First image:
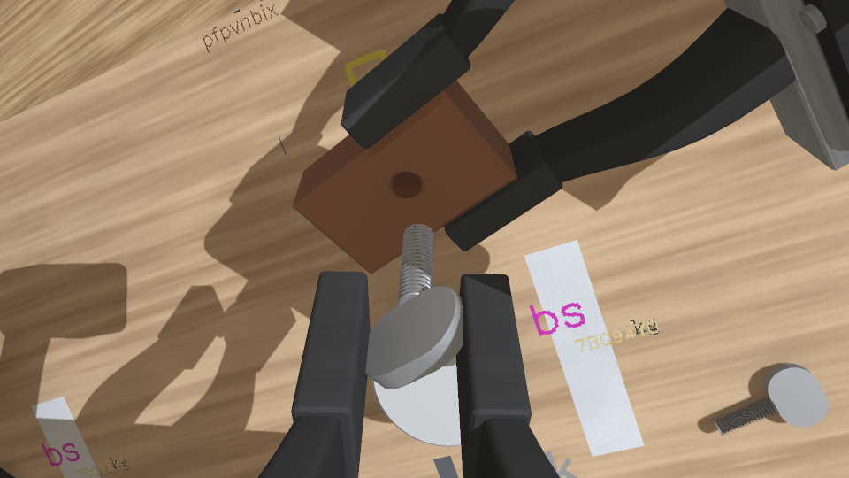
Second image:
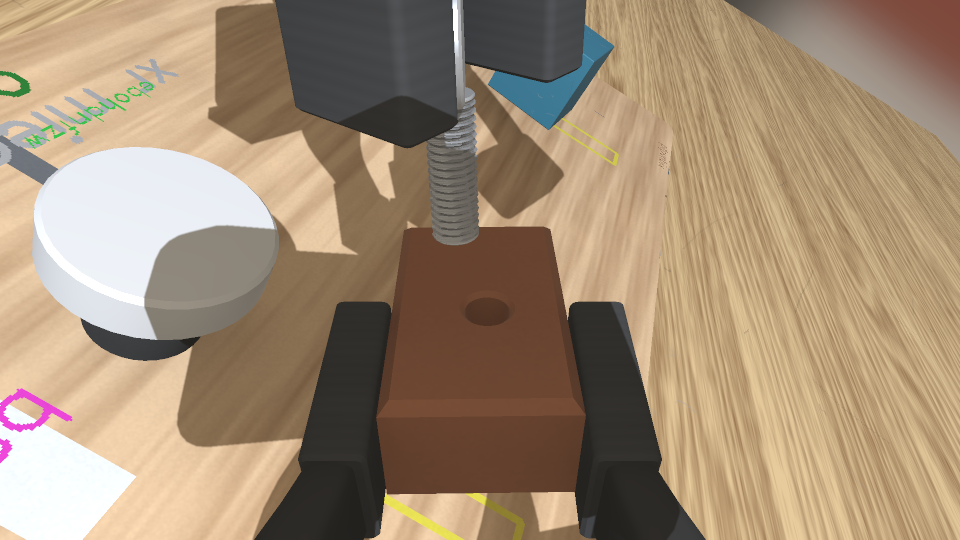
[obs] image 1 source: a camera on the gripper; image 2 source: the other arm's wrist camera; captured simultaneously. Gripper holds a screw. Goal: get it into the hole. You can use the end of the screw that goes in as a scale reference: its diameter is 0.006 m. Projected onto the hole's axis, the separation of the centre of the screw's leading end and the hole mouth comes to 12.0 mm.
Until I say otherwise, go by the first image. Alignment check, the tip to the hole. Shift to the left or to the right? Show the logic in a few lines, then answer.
Tip at (419, 235), hole at (406, 187)
Gap along the axis ≈ 12.0 mm
Pushed straight in, it lands at (419, 200)
Its miss has a component of 13.1 px to the right
Scale that way ≈ 4.93 px/mm
Offset = 13.1 / 4.93 = 2.7 mm
So: Left

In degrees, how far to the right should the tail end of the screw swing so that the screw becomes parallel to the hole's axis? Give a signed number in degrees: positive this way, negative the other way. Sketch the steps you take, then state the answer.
Tip at (419, 235)
30 mm back along its center line: (412, 365)
If it were straight, that would be at (418, 358)
The difference has a component of 5.4 px to the left
At about 6.79 px/mm, that's 5.4 / 6.79 = 0.8 mm
Its tail end leans asin(0.8 / 30) = 2° that way, so its tip points to the right
So: +2

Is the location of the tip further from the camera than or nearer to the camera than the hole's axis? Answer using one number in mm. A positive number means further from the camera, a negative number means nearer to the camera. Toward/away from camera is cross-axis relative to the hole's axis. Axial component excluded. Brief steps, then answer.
The first image: tip at (419, 235), hole at (406, 187)
The second image: tip at (456, 234), hole at (487, 307)
Let g be the gap along the axis, d the offset away from the first image's camera, and s the offset to the right in the first image
s ≈ 2.7 mm
In the first image it looks 8.9 mm out along the axis: 0.53 g + 0.85 d - 0.02 s = 8.9
In the second image it looks 9.2 mm out along the axis: 0.77 g + 0.4 d - 0.49 s = 9.2
Solving: g = 12.1 mm, d = 3.0 mm
So: +3.0

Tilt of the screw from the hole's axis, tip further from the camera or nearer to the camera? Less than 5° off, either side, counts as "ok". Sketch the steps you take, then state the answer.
If it were straight, the screw would be seen about 37° from end-on
It's seen about 40° from end-on
Its tail end leans 40 - 37 = 3° further from the camera, so its tip points nearer to the camera
So: ok

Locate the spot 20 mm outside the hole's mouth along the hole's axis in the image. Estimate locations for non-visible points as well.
(404, 248)

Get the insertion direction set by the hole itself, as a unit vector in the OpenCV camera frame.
[0.00, -0.60, 0.80]

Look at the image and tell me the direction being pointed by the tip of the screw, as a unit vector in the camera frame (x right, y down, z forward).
[0.03, -0.65, 0.76]

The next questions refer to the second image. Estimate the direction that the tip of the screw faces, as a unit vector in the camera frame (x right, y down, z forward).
[0.02, 0.84, 0.54]

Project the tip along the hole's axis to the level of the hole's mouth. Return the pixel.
(458, 308)
